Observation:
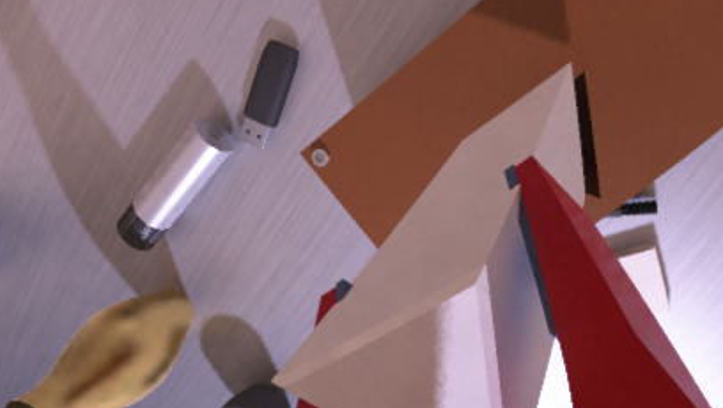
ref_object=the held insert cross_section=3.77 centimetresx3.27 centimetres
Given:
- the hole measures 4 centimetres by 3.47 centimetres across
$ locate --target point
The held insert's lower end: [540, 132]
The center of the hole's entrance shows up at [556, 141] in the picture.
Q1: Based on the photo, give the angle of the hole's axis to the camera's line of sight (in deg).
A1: 14
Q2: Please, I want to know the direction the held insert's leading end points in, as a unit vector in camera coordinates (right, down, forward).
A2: [0.38, -0.22, 0.90]
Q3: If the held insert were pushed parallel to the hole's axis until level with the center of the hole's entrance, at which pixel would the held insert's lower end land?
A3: [543, 116]
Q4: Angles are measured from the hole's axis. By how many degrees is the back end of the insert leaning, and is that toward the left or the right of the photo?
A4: 4°, toward the left.
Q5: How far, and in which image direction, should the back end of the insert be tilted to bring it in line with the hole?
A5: 4° to the right
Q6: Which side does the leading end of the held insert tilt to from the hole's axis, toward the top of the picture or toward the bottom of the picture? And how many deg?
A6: 4° up
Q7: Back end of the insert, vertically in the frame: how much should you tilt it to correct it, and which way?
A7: 4°, up
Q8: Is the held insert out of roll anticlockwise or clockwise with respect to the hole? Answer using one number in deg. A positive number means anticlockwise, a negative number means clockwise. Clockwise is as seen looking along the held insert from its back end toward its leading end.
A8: -2
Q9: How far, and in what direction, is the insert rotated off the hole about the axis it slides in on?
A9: 2 degrees clockwise
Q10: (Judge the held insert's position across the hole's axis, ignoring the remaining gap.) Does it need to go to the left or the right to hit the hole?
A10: right
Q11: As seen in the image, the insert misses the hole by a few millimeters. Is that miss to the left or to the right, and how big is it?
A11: To the left, 4.4 mm
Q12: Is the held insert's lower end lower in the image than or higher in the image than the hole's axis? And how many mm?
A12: 7.6 mm higher
